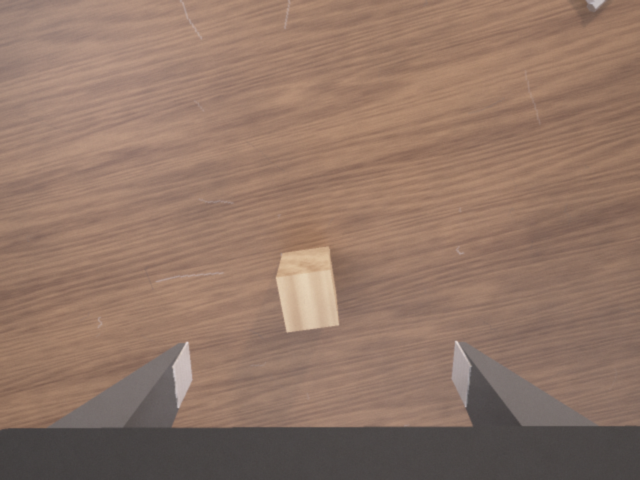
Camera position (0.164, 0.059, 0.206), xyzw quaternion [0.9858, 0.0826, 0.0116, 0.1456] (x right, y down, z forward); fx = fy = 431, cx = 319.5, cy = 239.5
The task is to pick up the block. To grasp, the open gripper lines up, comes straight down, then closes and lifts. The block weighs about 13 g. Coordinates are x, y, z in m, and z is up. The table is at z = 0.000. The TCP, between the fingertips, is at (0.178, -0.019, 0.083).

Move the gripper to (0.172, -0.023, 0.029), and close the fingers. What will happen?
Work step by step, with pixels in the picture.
Open fingertips: (210, 301) and (402, 300)
Their height above the table: 0.029 m
Way in: clear.
The fingers overlap it by 0.004 m from their tips.
Width at the pads: 0.025 m
Once gripped, the pads press on it head-on.
Weight: about 13 g
Center of mass: (309, 286), 0.001 m horizontally from the middle of where it's gripped
The pads can hold that.
Answer: It's held firmly, and lifts cleanly.

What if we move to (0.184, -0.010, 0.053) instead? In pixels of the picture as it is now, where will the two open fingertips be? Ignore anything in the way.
(229, 300) and (450, 299)

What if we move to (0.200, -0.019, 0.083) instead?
(256, 370) and (517, 369)
